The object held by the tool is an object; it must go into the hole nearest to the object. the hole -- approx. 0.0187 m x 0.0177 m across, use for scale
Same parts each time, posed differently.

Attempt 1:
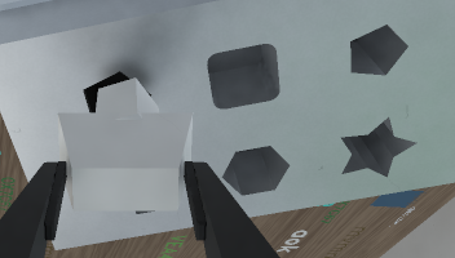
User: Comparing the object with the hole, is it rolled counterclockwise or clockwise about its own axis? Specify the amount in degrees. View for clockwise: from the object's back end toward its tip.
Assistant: 12° clockwise

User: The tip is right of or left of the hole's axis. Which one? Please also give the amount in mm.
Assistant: 2.5 mm right

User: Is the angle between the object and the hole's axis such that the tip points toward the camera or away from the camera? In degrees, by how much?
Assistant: 11° away

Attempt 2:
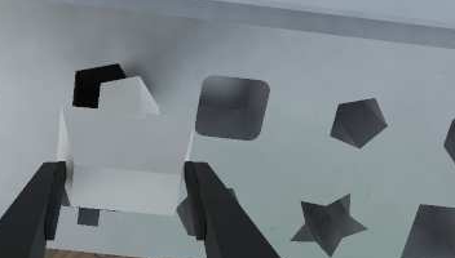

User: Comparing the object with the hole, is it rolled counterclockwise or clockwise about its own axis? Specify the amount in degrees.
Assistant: 1° counterclockwise

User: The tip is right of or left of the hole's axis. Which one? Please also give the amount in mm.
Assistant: 6.4 mm right

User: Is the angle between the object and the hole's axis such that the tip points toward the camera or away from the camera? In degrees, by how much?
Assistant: 0°

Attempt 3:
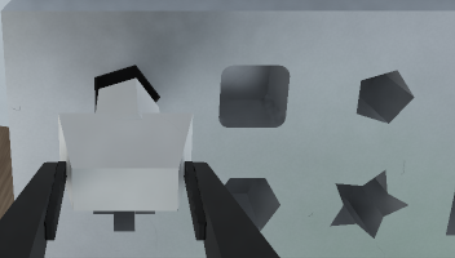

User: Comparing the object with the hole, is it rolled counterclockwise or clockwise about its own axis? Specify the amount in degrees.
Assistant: 0°

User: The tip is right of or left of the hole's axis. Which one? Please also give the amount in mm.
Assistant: 0.5 mm right

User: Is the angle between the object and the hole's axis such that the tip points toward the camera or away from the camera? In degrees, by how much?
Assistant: 0°

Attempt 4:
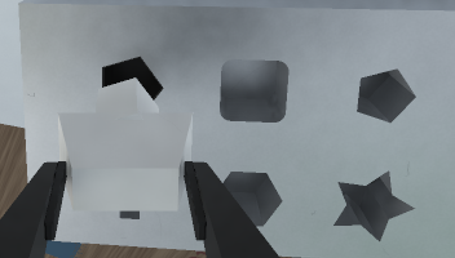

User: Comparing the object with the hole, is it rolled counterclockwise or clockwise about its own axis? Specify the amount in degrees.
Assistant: 0°

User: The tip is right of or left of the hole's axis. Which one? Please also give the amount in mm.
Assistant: 0.4 mm right

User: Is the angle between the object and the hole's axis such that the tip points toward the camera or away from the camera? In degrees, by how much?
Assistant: 1° toward

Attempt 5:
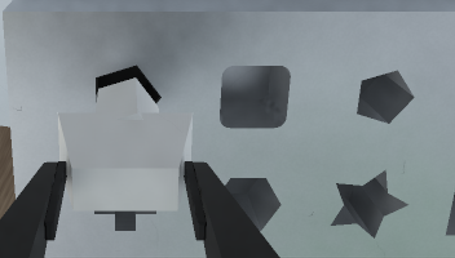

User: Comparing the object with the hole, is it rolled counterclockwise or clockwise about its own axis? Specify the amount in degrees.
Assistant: 0°

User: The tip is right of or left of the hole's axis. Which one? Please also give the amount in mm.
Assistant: 0.0 mm

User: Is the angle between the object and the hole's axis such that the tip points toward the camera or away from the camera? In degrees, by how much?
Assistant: 0°

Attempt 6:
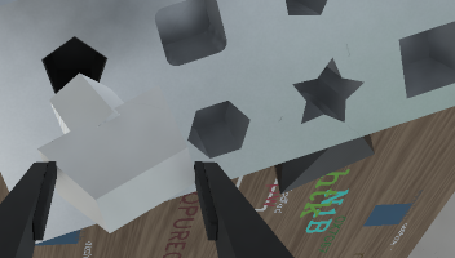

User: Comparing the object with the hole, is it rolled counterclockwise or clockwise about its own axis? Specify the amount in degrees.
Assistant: 1° counterclockwise

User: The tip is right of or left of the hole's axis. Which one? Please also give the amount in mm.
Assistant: 0.8 mm right

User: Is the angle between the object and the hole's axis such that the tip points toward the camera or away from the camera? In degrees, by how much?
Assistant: 4° toward

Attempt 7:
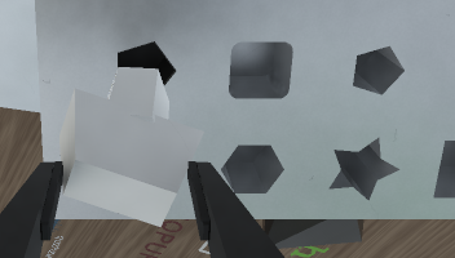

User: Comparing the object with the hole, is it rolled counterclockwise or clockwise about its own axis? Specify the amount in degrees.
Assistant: 18° clockwise

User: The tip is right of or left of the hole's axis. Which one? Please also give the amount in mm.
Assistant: 2.1 mm left

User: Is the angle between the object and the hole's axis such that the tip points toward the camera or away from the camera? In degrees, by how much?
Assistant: 7° toward

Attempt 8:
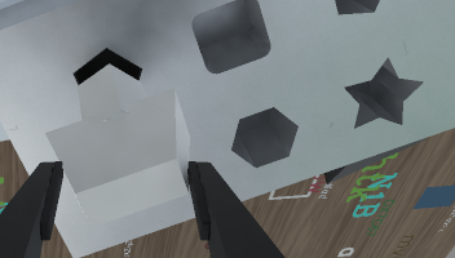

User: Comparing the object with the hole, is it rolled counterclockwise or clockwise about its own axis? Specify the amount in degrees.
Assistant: 3° clockwise

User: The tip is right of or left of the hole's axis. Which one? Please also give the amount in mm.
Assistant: 0.0 mm

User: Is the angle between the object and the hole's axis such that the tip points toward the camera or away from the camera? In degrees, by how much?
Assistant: 4° toward
